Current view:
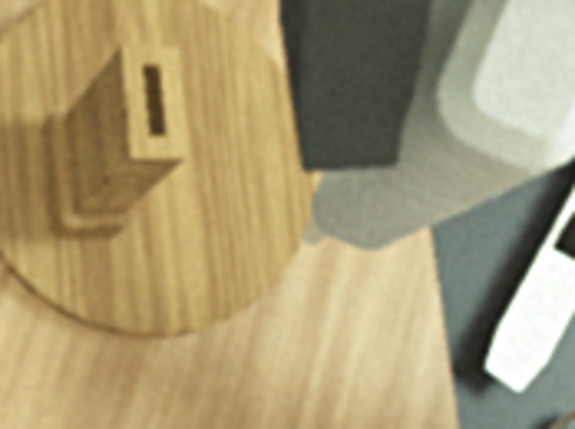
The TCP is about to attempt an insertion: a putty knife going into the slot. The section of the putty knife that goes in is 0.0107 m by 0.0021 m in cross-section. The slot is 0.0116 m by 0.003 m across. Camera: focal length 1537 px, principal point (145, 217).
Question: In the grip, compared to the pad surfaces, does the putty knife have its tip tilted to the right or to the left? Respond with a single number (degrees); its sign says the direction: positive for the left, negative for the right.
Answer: 0

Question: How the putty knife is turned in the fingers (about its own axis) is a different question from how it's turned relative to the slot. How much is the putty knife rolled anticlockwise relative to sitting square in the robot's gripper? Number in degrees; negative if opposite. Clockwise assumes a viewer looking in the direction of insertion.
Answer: -27

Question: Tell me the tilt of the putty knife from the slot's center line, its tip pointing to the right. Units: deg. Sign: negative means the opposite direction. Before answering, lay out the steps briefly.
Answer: Tip at (313, 216)
50 mm back along its center line: (368, 172)
If it were straight, that would be at (479, 109)
The difference has a component of 104.9 px to the left
At about 7.57 px/mm, that's 104.9 / 7.57 = 13.9 mm
Its tail end leans asin(13.9 / 50) = 16° that way, so its tip points to the right
So: 16

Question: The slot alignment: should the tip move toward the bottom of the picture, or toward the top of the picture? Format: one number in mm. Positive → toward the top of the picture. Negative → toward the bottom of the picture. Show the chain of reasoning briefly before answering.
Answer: Tip at (313, 216), slot at (154, 100)
Gap along the axis ≈ 2.0 mm
Pushed straight in, it lands at (308, 219)
Its miss has a component of 104.1 px toward the bottom of the picture
Scale that way ≈ 6.3 px/mm
Offset = 104.1 / 6.3 = 16.5 mm
So: 16.5

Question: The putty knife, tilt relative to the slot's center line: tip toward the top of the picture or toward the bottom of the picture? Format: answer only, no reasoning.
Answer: up

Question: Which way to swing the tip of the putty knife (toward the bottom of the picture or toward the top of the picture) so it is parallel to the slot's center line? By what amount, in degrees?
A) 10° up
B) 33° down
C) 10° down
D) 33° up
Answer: C

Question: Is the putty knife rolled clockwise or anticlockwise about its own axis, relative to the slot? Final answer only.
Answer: clockwise

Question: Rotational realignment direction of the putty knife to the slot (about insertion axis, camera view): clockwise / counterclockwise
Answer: counterclockwise

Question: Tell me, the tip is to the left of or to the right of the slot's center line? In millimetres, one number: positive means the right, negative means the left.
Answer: 24.5
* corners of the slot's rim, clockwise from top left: (141, 64), (160, 64), (167, 137), (148, 137)
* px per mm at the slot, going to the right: 6.4
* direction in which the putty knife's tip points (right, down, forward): [-0.02, 0.10, 0.99]
